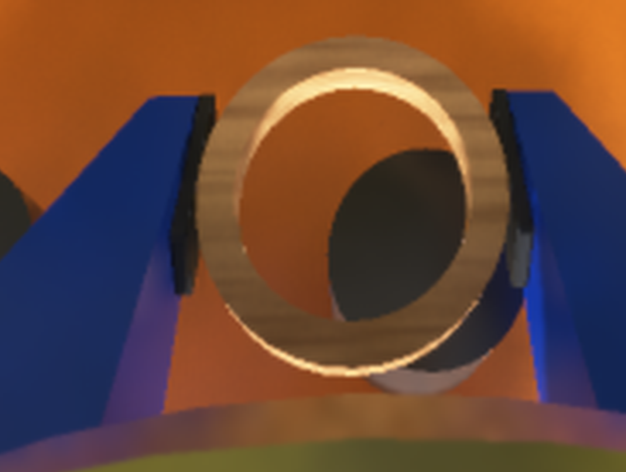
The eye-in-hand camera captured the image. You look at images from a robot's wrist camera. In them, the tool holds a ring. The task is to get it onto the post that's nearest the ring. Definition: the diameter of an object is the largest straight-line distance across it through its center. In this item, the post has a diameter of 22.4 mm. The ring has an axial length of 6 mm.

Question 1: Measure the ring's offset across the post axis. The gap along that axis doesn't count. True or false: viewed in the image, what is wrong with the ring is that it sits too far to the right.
False
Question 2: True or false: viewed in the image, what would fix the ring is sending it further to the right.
True
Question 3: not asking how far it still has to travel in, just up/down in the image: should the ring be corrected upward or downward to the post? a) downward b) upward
a
